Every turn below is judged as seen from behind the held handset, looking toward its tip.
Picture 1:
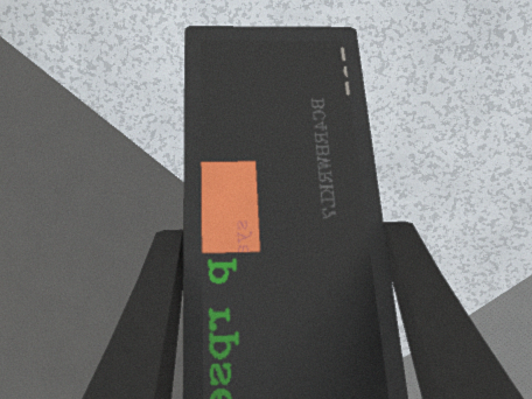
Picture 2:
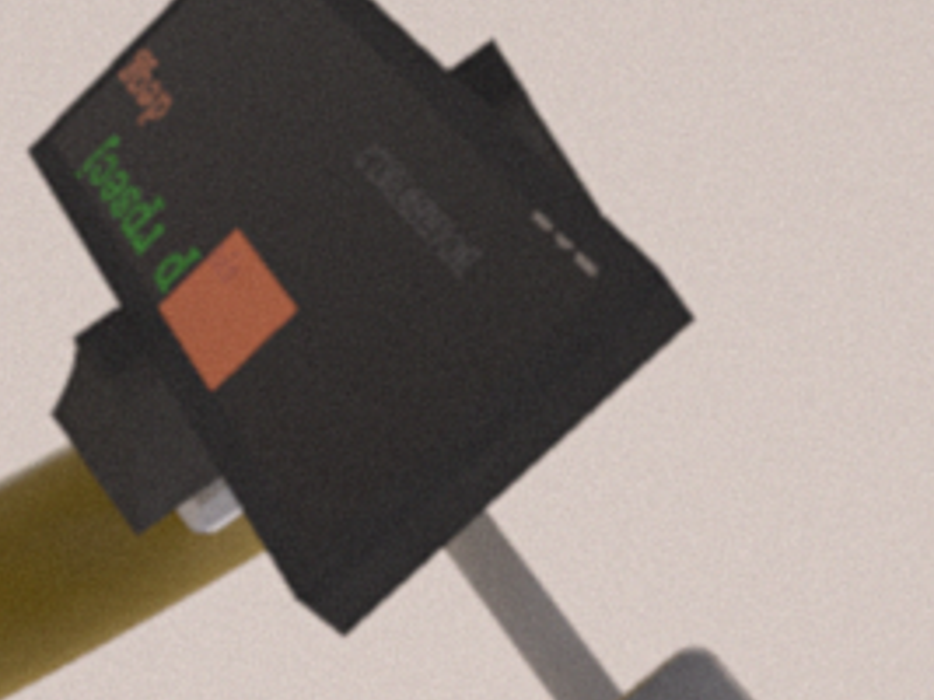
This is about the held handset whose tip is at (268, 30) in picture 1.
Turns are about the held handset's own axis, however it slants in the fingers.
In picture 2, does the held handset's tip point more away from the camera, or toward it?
Toward

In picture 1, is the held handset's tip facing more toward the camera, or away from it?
Away

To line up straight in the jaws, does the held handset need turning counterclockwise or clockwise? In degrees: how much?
Counterclockwise, 10 deg
